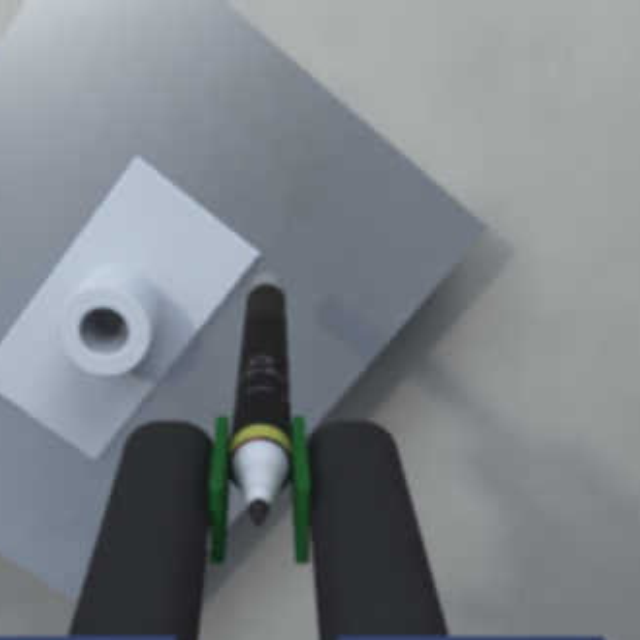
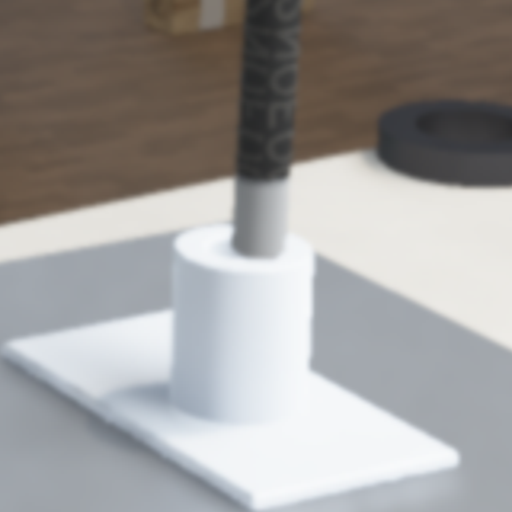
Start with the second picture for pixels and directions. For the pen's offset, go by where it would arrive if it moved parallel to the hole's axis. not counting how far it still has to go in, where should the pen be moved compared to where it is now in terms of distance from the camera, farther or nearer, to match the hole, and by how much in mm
farther, 44.3 mm
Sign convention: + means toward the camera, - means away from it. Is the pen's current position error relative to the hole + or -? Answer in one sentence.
The error is +.
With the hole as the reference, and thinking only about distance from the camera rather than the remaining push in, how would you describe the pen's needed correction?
Further from the camera
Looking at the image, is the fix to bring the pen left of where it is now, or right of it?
The fix is to bring it left.
